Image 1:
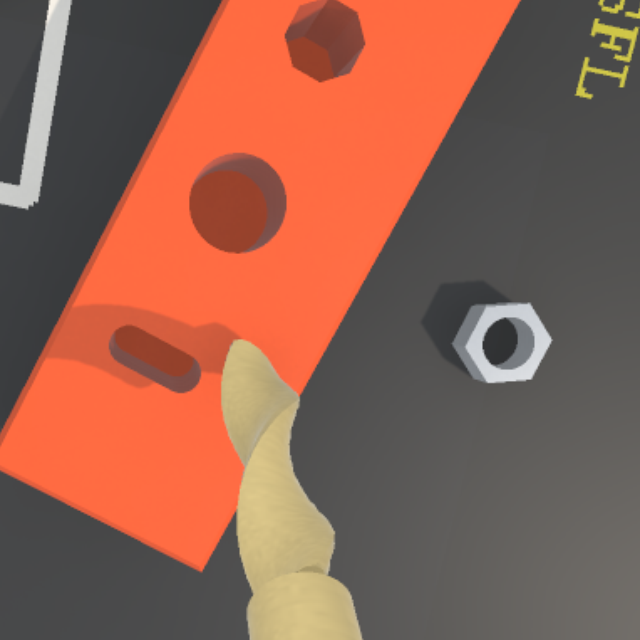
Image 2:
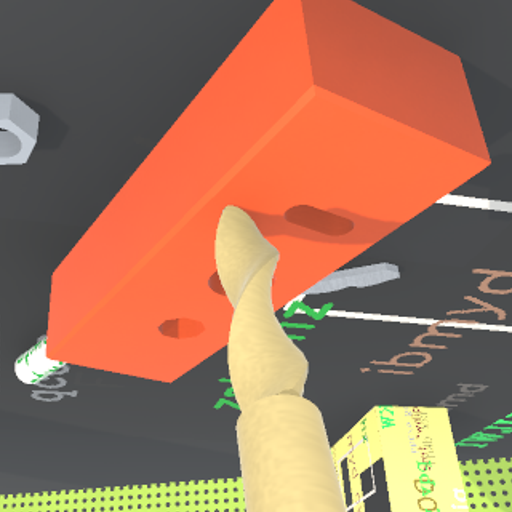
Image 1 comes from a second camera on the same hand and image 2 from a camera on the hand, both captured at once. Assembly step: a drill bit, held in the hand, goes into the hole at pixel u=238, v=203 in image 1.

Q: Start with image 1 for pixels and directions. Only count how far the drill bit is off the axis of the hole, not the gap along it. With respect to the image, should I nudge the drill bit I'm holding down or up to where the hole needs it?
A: up
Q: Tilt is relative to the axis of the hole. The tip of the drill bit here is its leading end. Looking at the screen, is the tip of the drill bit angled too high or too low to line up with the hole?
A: Too high
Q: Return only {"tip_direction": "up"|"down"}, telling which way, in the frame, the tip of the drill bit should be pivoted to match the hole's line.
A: {"tip_direction": "down"}
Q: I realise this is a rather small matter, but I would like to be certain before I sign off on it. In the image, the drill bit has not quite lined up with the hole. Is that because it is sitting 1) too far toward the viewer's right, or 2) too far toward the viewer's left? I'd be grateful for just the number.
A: 1
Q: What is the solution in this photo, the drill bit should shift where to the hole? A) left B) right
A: A
